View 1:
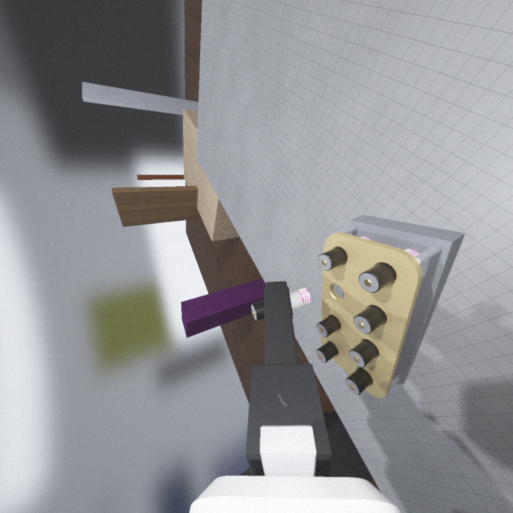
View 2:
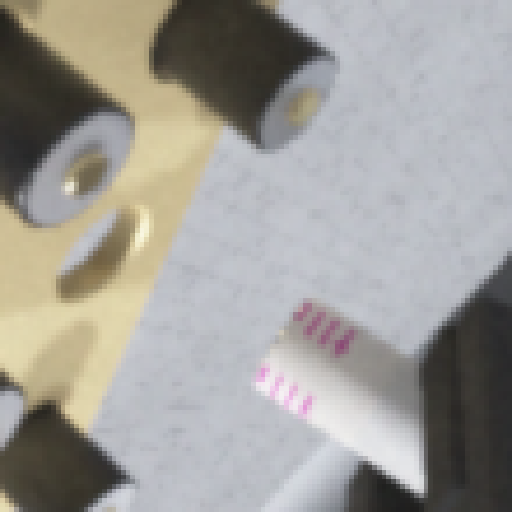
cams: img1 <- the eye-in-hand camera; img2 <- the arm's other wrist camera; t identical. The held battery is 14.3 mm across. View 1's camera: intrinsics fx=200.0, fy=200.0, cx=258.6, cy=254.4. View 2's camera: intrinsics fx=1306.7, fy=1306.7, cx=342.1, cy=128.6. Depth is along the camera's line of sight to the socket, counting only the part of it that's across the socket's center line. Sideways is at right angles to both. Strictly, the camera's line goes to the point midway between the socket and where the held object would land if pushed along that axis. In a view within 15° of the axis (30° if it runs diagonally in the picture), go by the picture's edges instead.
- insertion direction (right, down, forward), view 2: [-0.74, -0.57, 0.36]
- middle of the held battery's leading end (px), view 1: (307, 295)
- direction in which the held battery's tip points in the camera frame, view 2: [-0.84, -0.51, 0.17]
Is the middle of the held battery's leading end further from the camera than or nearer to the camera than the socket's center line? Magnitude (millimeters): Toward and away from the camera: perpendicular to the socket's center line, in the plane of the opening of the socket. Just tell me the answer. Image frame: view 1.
further, 8 mm
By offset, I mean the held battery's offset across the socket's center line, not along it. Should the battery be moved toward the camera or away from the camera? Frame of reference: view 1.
toward the camera
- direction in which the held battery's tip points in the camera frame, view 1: [0.94, -0.23, 0.24]
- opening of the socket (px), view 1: (336, 292)
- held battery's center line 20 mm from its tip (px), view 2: (408, 420)
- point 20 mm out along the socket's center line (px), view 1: (320, 301)
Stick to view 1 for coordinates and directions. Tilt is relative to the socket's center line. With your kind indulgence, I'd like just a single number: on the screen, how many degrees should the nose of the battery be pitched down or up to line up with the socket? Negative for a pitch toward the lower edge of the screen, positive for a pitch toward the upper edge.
+9°
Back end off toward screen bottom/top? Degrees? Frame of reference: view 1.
Toward screen top, 9°
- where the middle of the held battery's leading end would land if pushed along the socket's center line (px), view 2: (160, 233)
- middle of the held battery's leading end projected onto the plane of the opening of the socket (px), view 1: (326, 285)
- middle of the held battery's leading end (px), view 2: (283, 338)
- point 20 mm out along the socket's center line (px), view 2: (208, 347)
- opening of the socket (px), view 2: (102, 254)
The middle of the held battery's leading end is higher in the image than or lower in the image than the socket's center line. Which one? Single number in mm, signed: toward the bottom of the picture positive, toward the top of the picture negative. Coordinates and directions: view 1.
-9
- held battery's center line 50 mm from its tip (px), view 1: (253, 312)
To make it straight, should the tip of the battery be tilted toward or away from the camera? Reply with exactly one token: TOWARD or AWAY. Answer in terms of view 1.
AWAY
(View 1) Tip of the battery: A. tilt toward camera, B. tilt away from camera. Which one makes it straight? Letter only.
B
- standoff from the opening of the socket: 24 mm
